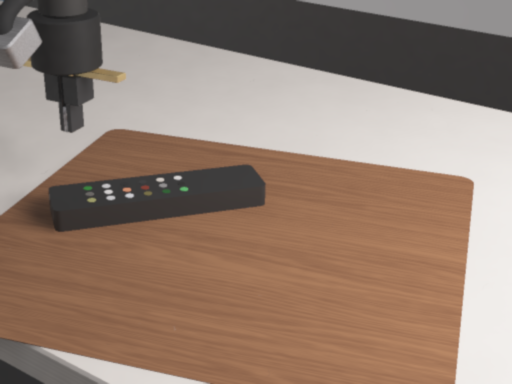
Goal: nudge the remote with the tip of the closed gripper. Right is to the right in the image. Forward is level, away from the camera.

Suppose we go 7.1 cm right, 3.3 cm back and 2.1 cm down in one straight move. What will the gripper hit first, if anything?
Nothing
